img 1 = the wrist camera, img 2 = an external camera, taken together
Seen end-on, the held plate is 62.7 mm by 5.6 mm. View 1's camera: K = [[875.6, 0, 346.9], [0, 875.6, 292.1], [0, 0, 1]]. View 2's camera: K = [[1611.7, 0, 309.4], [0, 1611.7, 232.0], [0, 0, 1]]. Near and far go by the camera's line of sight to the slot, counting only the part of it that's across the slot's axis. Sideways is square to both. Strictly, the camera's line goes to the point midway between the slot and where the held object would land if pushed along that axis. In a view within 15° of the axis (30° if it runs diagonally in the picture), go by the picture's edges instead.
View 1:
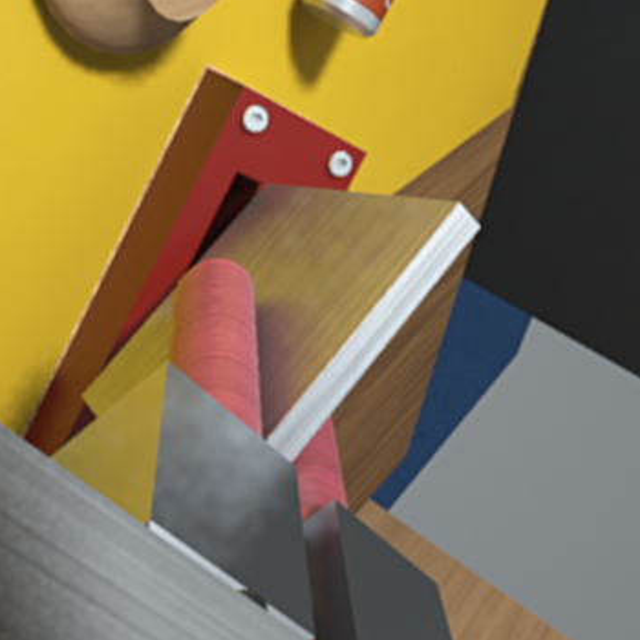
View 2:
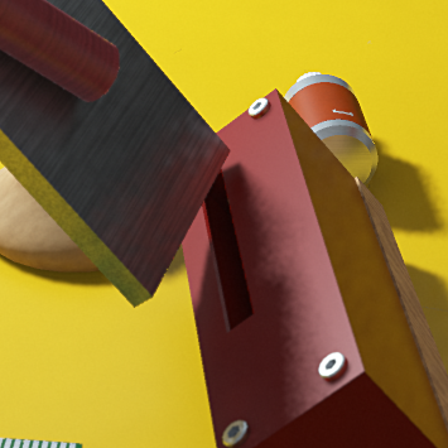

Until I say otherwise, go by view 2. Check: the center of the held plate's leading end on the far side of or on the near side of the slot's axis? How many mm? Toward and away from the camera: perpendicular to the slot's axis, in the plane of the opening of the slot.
3.8 mm to the far side

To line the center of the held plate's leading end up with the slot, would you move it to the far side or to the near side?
near side

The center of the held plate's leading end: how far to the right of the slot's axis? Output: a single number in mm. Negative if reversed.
-3.1

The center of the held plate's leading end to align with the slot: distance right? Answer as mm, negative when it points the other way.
3.1

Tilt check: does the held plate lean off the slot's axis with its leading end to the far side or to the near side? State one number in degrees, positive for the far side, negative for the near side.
-11.6

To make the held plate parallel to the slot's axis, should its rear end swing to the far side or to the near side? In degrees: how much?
11.6° to the near side

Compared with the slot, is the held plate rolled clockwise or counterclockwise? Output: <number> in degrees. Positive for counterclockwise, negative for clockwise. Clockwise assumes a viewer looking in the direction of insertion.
-18.7

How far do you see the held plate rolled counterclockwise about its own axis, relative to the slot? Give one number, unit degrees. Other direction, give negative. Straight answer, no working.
-18.7
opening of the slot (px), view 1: (188, 298)
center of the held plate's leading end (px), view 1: (185, 294)
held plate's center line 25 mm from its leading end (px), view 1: (221, 312)
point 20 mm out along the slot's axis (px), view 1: (208, 329)
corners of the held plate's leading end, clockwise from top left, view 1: (266, 183), (282, 200), (101, 410), (81, 395)
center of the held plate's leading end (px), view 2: (186, 224)
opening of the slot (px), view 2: (224, 244)
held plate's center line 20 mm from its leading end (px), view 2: (129, 160)
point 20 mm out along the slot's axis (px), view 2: (169, 187)
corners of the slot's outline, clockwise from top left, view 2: (199, 184), (220, 169), (252, 313), (228, 330)
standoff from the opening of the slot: 8.6 mm
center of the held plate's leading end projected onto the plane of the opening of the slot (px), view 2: (209, 248)
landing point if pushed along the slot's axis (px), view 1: (177, 281)

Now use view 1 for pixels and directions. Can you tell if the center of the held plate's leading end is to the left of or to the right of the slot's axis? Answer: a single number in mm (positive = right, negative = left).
-2.1

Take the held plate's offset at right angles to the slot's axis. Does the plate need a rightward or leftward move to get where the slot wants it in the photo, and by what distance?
Rightward, 2.1 mm
